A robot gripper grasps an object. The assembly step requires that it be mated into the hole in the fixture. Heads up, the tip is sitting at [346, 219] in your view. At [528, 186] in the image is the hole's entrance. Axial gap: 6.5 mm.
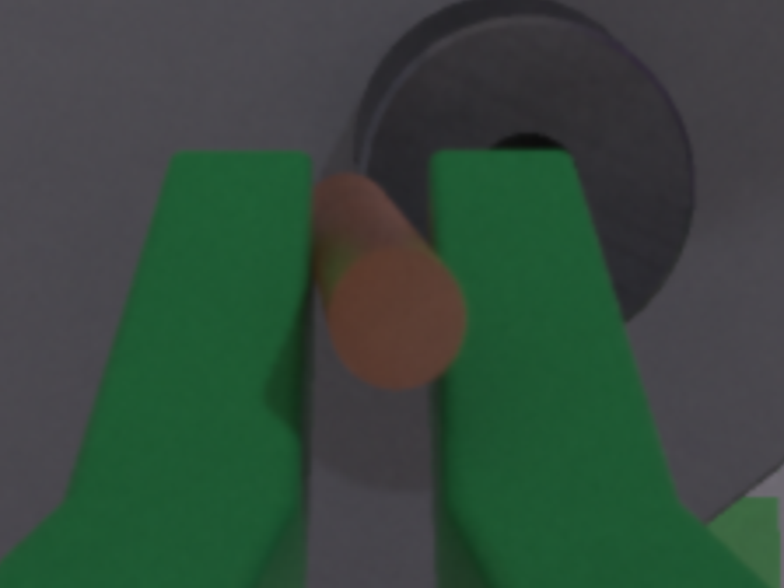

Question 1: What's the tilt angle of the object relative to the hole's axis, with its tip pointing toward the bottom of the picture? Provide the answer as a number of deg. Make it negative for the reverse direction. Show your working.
Tip at [346, 219]
30 mm back along its center line: [383, 291]
If it were straight, that would be at [358, 385]
The difference has a component of 92.0 px toward the top of the picture
At about 26.72 px/mm, that's 92.0 / 26.72 = 3.4 mm
Its rear end leans asin(3.4 / 30) = 7° that way, so its tip points toward the bottom of the picture
=> 7
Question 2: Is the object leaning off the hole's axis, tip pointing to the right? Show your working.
Tip at [346, 219]
30 mm back along its center line: [383, 291]
If it were straight, that would be at [358, 385]
The difference has a component of 25.4 px to the right
At about 26.38 px/mm, that's 25.4 / 26.38 = 1.0 mm
Its rear end leans asin(1.0 / 30) = 2° that way, so its tip points to the left
=> No
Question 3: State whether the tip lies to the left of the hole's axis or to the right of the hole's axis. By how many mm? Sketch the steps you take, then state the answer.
Tip at [346, 219], hole at [528, 186]
Gap along the axis ≈ 6.5 mm
Pushed straight in, it lands at [344, 195]
Its miss has a component of 183.3 px to the left
Scale that way ≈ 18.05 px/mm
Offset = 183.3 / 18.05 = 10.2 mm
=> 10.2 mm left
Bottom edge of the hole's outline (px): [528, 241]
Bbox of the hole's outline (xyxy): [474, 132, 581, 241]
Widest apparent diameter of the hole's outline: 109 px
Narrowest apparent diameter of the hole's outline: 107 px
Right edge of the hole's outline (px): [581, 186]
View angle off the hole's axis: 12°
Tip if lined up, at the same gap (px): [540, 211]
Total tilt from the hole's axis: 7°
